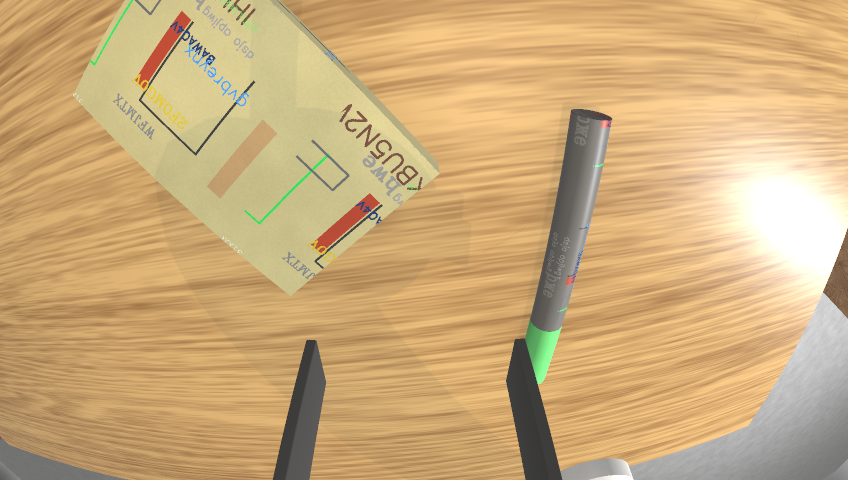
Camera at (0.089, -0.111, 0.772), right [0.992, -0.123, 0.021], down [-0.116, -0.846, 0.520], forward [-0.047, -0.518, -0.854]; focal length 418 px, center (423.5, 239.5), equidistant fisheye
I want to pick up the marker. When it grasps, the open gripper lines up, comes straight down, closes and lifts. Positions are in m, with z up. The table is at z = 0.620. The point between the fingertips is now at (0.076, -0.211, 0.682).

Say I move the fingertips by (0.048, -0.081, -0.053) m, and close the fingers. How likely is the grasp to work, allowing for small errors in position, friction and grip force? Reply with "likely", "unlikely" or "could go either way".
could go either way

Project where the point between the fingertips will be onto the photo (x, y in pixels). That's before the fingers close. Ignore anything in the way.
(523, 376)
